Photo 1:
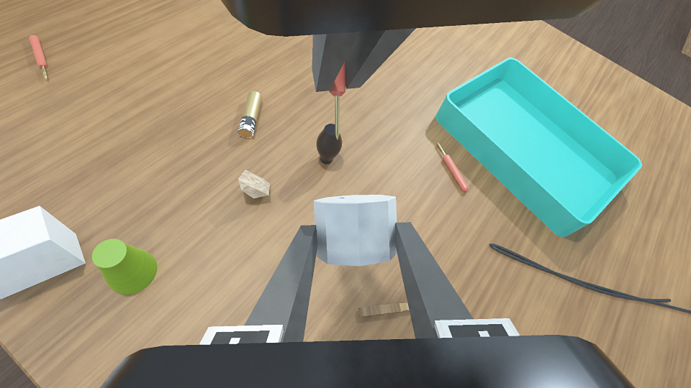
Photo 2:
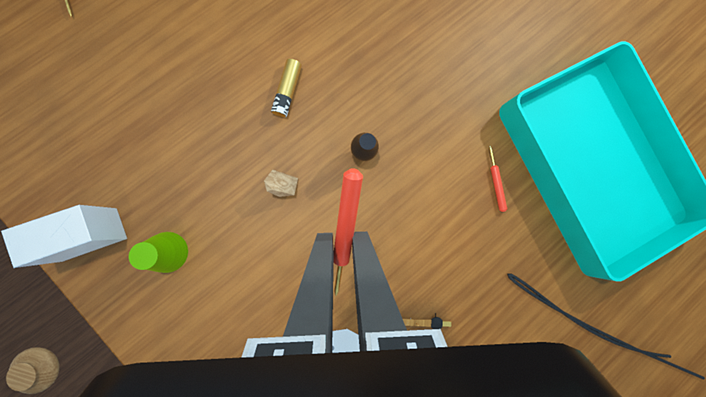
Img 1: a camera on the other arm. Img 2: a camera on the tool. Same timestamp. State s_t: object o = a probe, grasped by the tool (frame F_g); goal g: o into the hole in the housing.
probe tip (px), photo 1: (337, 140)
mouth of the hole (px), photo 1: (341, 198)
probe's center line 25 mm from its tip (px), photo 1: (337, 83)
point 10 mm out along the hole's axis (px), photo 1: (340, 175)
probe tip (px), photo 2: (335, 295)
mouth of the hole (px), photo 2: (331, 348)
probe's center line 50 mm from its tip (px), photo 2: (349, 203)
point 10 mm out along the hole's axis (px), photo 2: (332, 333)
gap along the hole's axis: 26.2 mm
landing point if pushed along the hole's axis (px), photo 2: (332, 336)
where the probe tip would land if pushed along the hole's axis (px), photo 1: (339, 196)
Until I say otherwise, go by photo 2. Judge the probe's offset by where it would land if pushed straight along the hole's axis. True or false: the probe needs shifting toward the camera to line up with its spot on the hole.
True
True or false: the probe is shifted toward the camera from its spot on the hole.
False
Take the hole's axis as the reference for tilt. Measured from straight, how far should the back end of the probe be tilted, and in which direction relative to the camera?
4°, away from the camera
